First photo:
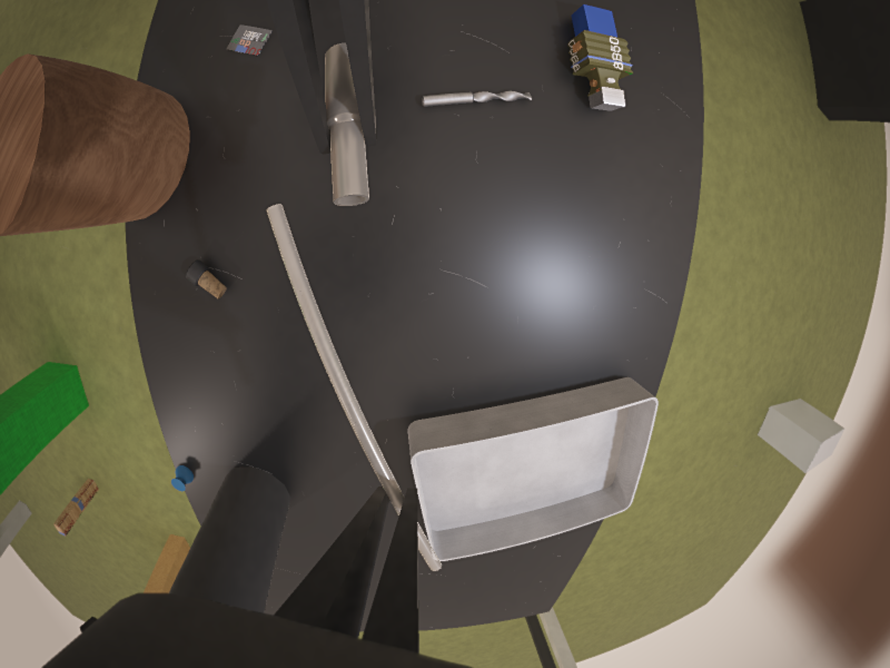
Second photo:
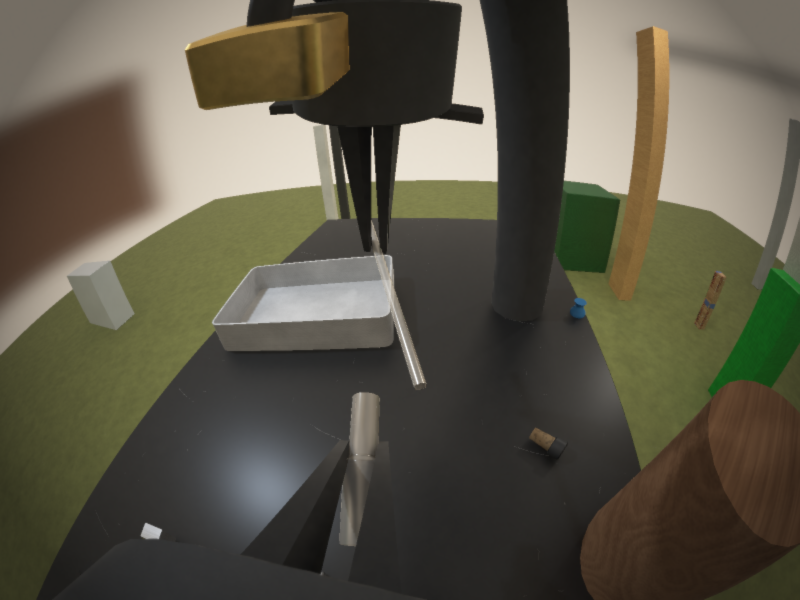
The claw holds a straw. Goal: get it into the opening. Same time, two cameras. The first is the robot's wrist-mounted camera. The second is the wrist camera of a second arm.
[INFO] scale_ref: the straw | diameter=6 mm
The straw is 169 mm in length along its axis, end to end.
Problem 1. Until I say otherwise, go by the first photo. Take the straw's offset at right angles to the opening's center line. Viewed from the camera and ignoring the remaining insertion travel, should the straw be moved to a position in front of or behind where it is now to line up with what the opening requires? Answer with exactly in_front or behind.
behind

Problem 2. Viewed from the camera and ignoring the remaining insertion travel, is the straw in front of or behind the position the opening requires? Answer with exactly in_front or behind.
in_front

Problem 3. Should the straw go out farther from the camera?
Yes

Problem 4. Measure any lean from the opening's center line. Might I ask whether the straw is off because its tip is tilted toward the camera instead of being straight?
Yes

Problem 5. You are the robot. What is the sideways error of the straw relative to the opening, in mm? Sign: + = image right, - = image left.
-28.7 mm

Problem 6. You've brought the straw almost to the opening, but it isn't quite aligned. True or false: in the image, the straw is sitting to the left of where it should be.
True

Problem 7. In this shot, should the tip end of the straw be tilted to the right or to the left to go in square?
It should be tilted to the right.
